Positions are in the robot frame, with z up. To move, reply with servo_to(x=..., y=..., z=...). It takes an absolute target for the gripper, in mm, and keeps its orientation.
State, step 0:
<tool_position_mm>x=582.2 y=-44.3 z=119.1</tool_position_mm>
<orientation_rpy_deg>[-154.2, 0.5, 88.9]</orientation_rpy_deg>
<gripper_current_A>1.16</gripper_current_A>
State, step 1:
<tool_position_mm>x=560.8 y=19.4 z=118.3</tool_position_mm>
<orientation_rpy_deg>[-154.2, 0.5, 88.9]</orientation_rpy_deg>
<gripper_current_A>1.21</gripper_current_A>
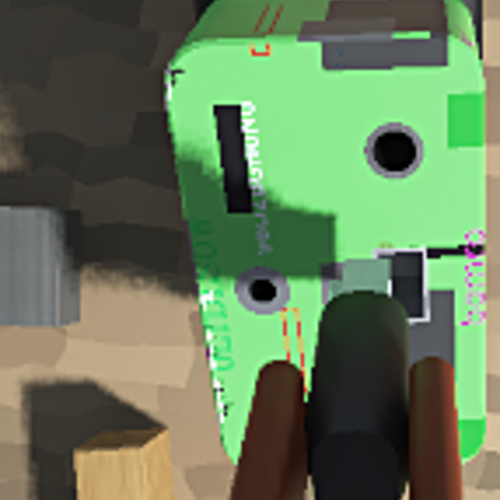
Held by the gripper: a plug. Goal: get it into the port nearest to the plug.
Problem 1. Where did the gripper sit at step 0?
x=582.2 y=-44.3 z=119.1
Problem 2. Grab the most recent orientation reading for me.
[-154.2, 0.5, 88.9]
